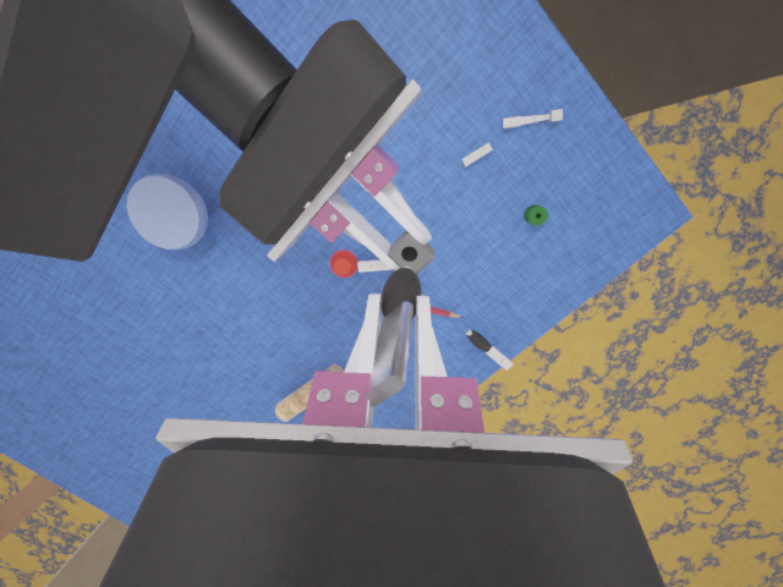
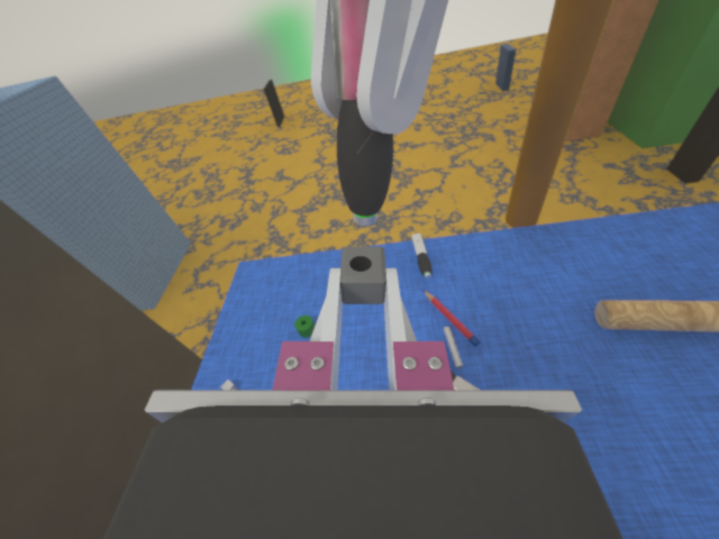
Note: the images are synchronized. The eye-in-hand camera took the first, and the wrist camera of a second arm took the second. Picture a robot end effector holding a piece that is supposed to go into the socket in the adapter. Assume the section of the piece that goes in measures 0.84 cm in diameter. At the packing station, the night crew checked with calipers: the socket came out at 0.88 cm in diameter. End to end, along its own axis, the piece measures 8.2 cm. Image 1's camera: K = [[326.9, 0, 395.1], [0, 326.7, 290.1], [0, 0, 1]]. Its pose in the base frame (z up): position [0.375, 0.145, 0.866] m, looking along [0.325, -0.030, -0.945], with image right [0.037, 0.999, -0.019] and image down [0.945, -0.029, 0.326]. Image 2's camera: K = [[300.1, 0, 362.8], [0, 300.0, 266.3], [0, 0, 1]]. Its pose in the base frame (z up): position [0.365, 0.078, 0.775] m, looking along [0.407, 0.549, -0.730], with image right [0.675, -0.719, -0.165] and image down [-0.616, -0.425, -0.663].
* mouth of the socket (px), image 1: (409, 254)
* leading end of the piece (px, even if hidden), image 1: (405, 273)
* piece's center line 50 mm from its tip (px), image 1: (395, 328)
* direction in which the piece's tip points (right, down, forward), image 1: [0.11, -0.45, 0.89]
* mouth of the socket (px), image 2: (360, 263)
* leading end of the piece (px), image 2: (365, 219)
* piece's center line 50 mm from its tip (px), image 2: (364, 53)
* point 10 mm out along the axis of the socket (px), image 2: (360, 245)
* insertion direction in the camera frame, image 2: [0.00, 0.69, 0.72]
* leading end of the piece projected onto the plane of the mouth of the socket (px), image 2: (365, 260)
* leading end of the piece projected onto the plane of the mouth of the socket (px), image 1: (409, 258)
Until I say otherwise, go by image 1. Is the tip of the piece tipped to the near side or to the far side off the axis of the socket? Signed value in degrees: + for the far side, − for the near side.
0
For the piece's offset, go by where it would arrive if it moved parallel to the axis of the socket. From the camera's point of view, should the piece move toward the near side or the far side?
Toward the near side.
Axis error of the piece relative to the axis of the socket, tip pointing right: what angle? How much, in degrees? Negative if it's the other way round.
-1
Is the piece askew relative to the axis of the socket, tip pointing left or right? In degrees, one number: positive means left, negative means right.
+1
